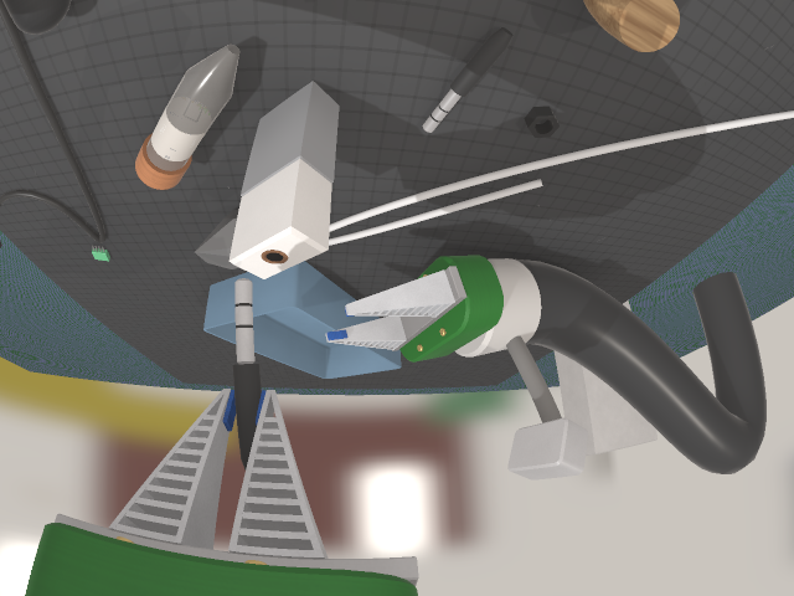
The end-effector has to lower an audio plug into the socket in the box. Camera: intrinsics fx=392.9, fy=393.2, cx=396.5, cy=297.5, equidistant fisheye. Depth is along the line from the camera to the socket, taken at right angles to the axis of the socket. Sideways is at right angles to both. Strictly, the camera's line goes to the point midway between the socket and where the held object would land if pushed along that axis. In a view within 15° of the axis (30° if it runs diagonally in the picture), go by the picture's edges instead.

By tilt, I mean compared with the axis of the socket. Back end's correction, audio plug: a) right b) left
b
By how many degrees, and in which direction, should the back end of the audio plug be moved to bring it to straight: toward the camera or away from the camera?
13°, toward the camera
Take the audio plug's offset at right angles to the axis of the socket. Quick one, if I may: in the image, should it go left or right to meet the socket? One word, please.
right
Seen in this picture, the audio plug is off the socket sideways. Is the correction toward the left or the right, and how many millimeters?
Toward the right, 10.5 mm
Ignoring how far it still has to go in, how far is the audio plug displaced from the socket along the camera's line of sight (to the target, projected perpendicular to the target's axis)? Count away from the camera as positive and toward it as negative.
-3.0 mm
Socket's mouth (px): [274, 257]
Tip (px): [243, 279]
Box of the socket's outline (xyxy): [266, 252, 283, 261]
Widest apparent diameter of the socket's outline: 17 px
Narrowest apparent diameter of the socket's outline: 9 px
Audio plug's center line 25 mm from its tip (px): [245, 350]
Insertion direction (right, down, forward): [-0.05, -0.91, 0.42]
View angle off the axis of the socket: 60°
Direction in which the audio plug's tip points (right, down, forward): [-0.09, -0.98, 0.18]
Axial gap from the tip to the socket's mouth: 12.7 mm
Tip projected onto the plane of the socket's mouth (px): [248, 249]
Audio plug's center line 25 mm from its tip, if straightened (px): [235, 346]
